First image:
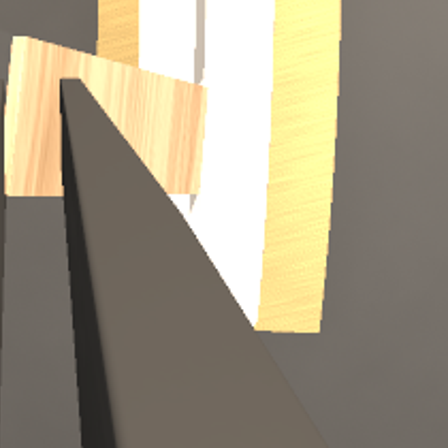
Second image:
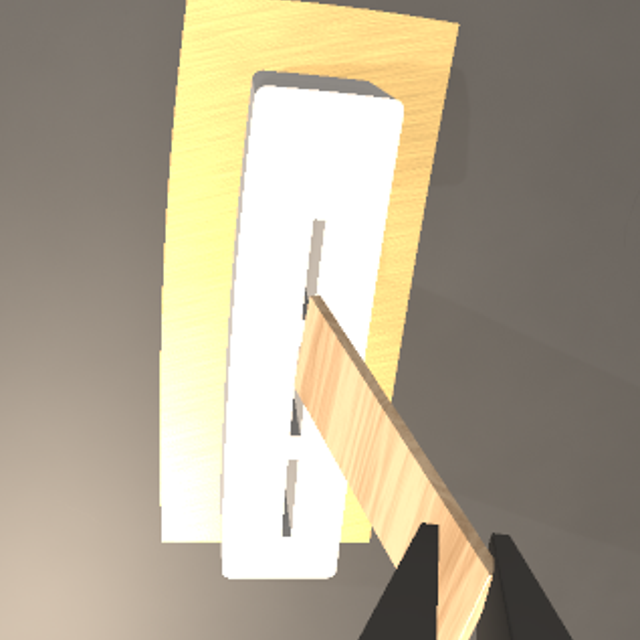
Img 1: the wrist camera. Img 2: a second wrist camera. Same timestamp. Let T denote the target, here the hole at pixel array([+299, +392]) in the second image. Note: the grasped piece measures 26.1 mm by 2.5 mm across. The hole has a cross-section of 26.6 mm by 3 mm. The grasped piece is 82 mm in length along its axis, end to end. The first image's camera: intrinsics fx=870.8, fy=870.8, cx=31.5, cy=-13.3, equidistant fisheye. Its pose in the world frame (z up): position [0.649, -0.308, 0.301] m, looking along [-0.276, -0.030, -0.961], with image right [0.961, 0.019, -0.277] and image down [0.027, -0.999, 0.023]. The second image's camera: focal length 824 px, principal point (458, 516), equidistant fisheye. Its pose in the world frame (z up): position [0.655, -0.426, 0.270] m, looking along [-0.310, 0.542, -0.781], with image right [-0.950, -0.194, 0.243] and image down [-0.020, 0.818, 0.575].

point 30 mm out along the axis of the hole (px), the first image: (189, 53)
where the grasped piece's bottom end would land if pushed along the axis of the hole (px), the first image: (205, 127)
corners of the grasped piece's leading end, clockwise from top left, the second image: (309, 295), (319, 294), (302, 383), (293, 385)
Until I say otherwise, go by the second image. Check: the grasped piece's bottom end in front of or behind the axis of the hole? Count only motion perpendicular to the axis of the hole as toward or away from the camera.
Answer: in front
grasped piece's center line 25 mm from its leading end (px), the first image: (157, 135)
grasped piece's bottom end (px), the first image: (199, 140)
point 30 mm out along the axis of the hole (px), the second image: (309, 450)
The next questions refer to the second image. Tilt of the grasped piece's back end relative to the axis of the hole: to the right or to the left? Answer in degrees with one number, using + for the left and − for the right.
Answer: -13
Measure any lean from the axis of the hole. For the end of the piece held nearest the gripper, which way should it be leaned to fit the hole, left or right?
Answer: left
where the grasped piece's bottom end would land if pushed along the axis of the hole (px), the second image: (300, 313)
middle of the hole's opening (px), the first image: (200, 42)
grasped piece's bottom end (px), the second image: (305, 341)
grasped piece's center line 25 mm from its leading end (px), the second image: (346, 409)
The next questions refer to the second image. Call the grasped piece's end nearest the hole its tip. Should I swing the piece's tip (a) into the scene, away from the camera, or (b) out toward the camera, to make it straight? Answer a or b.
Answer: a
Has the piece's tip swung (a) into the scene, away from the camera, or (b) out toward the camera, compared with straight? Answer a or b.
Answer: b
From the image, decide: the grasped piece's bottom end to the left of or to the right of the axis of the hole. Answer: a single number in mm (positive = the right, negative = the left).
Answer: +4
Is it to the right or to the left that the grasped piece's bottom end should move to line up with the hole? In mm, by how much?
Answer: 4 mm left
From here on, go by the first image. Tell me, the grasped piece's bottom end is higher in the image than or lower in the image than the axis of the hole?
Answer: lower
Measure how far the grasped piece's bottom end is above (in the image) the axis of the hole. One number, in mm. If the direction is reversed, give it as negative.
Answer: -22
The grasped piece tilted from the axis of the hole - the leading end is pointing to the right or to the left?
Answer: right
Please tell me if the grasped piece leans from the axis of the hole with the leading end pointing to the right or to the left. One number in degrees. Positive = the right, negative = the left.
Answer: +17
